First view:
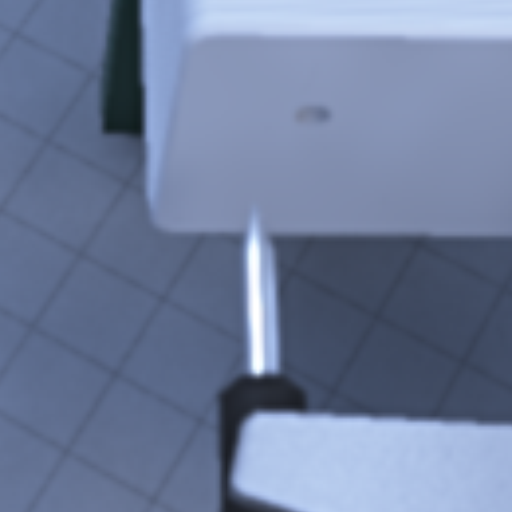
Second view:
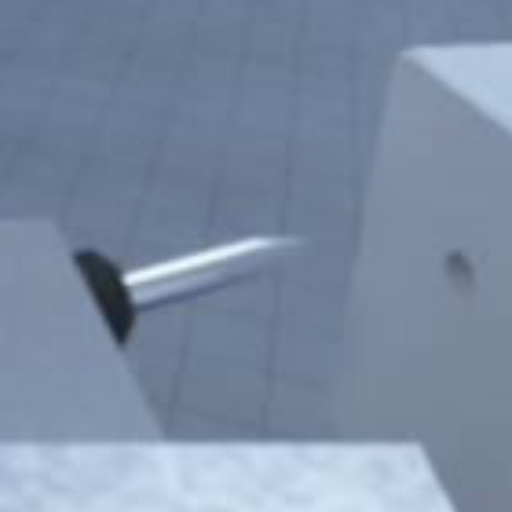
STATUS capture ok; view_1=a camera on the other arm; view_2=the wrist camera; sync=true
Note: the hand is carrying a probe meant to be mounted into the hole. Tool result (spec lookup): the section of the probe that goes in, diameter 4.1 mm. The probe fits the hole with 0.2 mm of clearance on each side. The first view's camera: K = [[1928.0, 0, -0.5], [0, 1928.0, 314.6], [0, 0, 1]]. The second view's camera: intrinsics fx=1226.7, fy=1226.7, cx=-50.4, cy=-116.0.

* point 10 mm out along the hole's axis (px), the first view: x=317, y=188
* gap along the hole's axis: 12.3 mm
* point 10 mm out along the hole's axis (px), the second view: x=370, y=283
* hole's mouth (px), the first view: x=312, y=115
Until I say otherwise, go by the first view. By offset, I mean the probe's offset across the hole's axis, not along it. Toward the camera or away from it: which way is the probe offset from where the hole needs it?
Toward
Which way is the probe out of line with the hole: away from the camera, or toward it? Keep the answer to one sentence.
It is out of line toward the camera.
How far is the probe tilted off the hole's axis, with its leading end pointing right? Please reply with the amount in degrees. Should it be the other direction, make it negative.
1.5
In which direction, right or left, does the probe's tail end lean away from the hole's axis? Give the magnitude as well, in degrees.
left, 1.5°
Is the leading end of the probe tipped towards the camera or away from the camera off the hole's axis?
towards
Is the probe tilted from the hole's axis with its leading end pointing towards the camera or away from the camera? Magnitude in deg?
towards, 11.4°
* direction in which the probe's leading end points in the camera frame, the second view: [0.96, -0.20, 0.19]
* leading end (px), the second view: x=311, y=241
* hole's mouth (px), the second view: x=459, y=275
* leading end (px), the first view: x=255, y=204
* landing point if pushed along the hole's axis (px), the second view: x=415, y=232
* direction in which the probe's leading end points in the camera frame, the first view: [0.00, -0.97, 0.23]
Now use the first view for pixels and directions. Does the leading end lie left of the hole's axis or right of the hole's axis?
left
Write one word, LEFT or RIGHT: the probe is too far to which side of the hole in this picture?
LEFT
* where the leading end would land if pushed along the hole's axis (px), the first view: x=249, y=114
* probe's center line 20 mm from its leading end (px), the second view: x=130, y=292
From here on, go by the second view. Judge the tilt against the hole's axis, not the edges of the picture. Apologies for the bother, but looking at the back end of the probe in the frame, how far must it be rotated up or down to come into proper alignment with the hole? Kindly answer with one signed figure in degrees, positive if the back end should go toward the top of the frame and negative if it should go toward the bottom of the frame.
+9.6°
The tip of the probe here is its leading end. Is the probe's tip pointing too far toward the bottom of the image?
No
